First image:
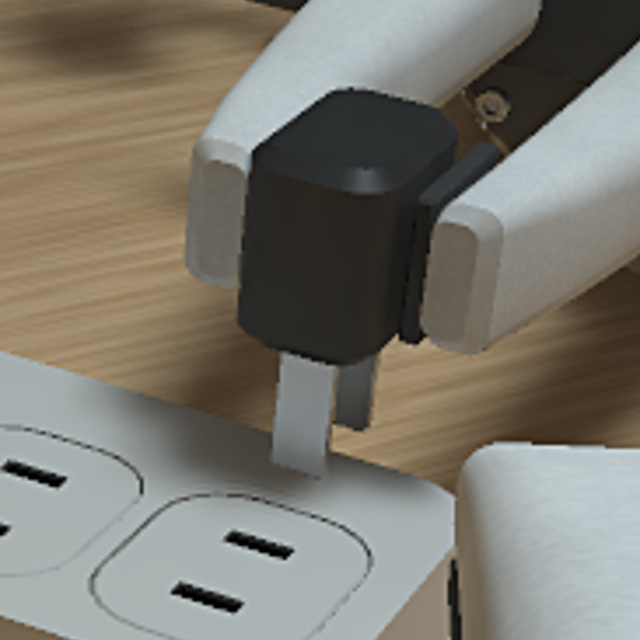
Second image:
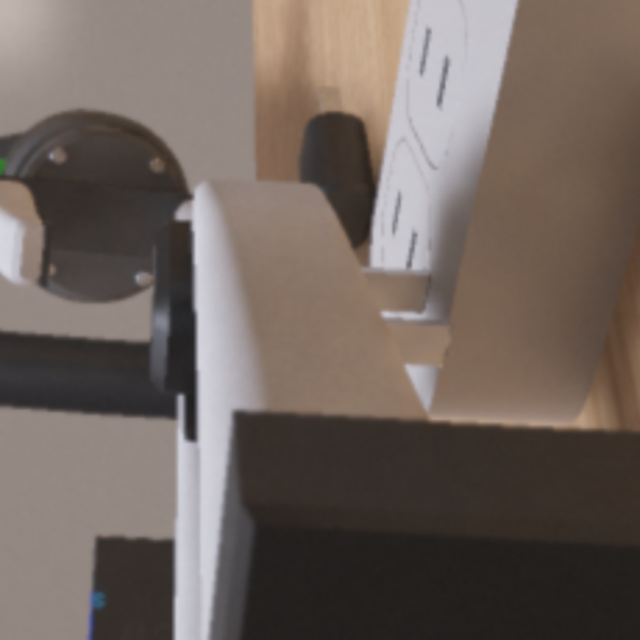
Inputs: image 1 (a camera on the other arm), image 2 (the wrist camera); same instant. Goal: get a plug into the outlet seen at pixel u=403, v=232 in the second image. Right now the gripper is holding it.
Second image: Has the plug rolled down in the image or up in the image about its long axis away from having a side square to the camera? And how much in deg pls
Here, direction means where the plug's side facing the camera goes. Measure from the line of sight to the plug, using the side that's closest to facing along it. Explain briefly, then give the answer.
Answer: Across its tip, its midline runs from (433, 336) to (441, 297)
Square to the camera, that would run from (436, 340) to (438, 293)
So it's rolled about 32° down in the image
=> 32° down

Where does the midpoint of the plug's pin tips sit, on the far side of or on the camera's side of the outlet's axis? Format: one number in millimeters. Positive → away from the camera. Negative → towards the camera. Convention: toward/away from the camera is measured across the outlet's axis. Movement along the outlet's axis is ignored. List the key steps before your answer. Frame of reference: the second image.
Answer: The second image: tip at (437, 317), outlet at (403, 232)
The first image: tip at (321, 447), outlet at (233, 570)
Let g be the gap along the axis, d the offset away from the second image's camera, and s the offset downward in the second image
s ≈ 12.1 mm
In the second image it looks -5.0 mm out along the axis: 0.97 g + 0.23 d - 0.01 s = -5.0
In the first image it looks 15.0 mm out along the axis: 0.85 g - 0.51 d + 0.07 s = 15.0
Solving: g = 1.1 mm, d = -25.9 mm
=> -25.9

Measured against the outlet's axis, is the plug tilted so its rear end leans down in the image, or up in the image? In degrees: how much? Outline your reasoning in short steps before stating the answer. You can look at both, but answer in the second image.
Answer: Tip at (437, 317)
30 mm back along its center line: (214, 305)
If it were straight, that would be at (214, 305)
The difference has a component of 0.3 px up in the image
At about 7.4 px/mm, that's 0.3 / 7.4 = 0.0 mm
Its rear end leans asin(0.0 / 30) = 0° that way
=> 0°
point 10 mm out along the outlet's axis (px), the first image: (241, 488)
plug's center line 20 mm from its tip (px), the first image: (339, 287)
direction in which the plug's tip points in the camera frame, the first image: [-0.09, 0.80, 0.59]
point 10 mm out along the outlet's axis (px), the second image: (340, 229)
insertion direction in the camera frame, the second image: [1.00, 0.05, -0.02]
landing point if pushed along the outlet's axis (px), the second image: (445, 317)
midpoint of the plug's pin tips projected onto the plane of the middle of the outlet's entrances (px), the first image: (320, 455)
